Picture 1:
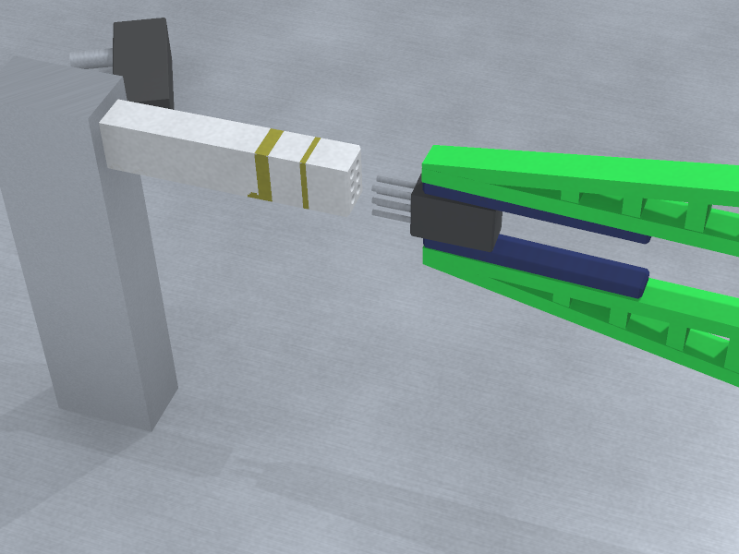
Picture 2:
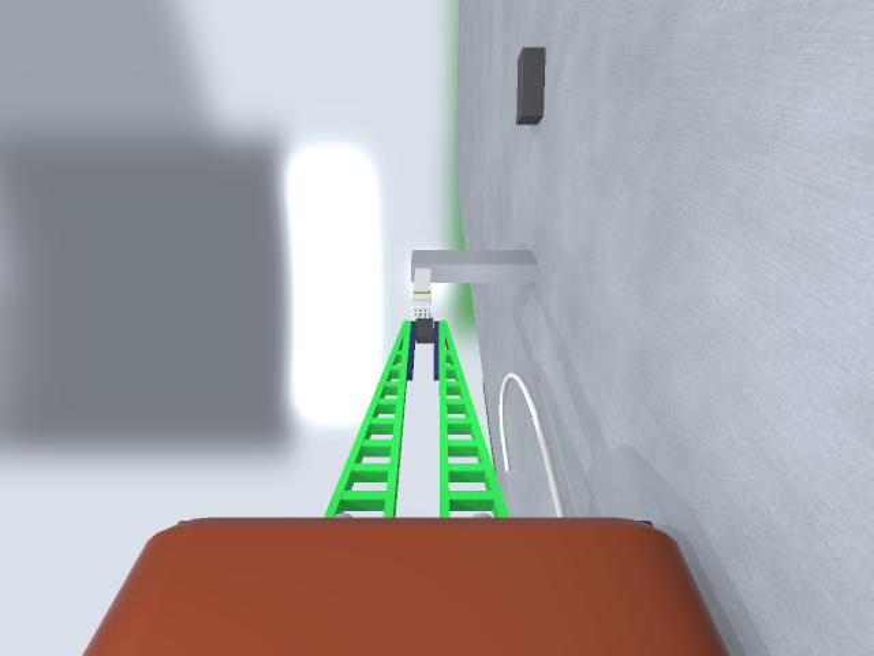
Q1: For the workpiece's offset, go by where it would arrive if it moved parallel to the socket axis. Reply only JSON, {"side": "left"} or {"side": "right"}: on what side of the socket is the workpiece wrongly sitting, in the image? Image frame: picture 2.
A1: {"side": "right"}

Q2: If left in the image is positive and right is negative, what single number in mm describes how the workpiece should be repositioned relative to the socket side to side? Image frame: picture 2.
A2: +2.2 mm

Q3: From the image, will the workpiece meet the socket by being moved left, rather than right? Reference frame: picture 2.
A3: Yes

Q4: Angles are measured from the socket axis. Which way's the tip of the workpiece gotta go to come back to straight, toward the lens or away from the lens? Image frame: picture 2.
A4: Toward

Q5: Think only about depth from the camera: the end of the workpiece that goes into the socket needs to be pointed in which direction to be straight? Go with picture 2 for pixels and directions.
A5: Toward the camera
